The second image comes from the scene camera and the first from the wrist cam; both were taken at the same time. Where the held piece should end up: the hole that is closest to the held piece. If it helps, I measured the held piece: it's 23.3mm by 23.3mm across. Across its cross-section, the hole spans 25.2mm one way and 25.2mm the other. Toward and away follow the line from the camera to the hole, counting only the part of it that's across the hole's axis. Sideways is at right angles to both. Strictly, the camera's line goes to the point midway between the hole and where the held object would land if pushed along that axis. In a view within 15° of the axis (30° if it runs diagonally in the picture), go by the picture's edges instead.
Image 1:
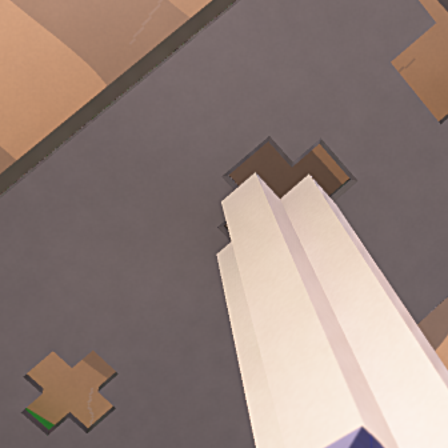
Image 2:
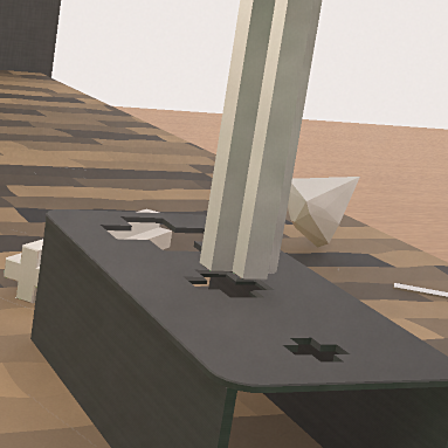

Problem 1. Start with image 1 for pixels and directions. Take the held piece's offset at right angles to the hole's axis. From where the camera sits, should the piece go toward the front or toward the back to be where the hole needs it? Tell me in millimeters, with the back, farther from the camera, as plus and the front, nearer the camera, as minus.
-1 mm
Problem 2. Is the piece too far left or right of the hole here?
left
